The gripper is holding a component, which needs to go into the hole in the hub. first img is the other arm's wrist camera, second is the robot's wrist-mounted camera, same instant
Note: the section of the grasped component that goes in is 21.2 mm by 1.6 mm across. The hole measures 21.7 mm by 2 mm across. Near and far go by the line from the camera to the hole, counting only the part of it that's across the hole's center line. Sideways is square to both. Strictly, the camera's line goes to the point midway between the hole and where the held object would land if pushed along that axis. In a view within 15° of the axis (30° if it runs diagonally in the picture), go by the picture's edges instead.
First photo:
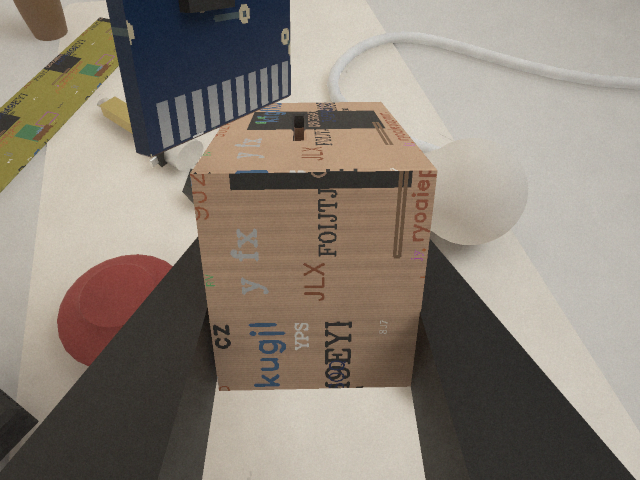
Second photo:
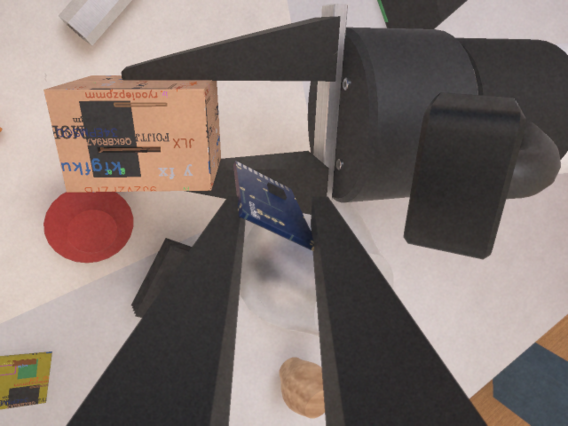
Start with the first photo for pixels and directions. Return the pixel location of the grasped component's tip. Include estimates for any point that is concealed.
(227, 120)
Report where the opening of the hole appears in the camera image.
(298, 125)
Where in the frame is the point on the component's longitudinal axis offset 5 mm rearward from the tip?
(222, 66)
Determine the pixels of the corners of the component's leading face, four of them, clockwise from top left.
(136, 154), (279, 94), (291, 96), (151, 158)
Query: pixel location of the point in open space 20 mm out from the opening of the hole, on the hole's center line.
(296, 13)
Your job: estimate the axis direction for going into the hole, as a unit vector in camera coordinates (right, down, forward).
[0.01, 0.89, 0.45]
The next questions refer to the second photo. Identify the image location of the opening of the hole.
(128, 150)
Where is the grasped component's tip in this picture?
(262, 177)
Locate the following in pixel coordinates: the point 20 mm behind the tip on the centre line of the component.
(269, 198)
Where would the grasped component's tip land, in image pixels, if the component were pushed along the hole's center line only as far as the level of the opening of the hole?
(262, 166)
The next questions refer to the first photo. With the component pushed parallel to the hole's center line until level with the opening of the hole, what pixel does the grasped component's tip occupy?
(236, 226)
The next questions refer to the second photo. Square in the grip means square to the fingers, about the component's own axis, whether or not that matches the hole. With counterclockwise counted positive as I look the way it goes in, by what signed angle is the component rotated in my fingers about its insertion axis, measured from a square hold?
-30°
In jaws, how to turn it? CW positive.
-30°
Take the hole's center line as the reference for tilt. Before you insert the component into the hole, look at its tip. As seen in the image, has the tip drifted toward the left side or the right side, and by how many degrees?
The left side, 4 degrees
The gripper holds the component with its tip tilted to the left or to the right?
The tip is tilted to the left.
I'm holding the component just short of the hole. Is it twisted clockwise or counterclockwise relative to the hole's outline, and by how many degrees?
Clockwise, 30 degrees.
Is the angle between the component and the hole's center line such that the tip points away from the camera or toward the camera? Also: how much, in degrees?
3 degrees away
